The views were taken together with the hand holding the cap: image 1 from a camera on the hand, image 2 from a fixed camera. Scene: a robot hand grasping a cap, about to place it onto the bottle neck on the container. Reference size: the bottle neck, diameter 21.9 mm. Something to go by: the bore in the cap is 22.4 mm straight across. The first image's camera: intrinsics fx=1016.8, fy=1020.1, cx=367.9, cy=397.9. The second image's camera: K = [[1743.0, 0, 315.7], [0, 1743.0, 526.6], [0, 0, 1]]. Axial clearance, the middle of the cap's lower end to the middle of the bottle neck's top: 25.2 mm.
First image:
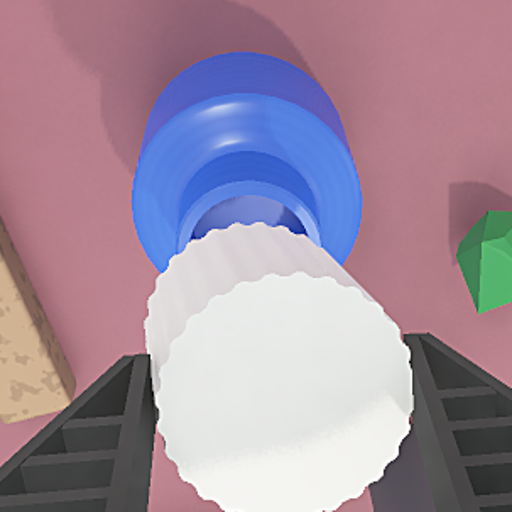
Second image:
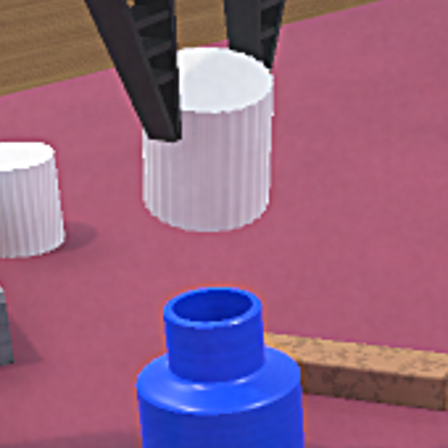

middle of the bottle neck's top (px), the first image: (250,253)
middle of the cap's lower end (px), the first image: (252,327)
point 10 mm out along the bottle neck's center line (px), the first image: (251,282)
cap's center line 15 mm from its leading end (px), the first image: (270,363)
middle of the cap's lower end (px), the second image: (206,197)
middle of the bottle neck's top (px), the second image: (212,305)
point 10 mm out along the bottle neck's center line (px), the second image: (208,263)
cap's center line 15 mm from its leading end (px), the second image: (207,135)
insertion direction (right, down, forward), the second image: [0.05, 0.86, 0.51]
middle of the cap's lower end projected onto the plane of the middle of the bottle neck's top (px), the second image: (215,306)
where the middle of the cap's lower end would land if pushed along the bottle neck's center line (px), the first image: (249,247)

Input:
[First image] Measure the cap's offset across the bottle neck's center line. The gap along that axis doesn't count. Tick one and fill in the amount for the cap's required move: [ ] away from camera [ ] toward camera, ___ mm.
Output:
Away from camera, 0.9 mm

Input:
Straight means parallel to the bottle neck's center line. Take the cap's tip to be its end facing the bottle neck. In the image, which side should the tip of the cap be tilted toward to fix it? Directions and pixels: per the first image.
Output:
Right

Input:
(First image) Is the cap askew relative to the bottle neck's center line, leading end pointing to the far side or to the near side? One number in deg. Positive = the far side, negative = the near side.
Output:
12

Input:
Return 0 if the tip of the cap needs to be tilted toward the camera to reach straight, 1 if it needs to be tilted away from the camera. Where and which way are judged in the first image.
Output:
0

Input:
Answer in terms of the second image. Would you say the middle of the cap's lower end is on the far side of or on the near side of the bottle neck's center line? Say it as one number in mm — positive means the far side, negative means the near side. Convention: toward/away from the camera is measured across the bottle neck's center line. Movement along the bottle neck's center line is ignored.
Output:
-0.5
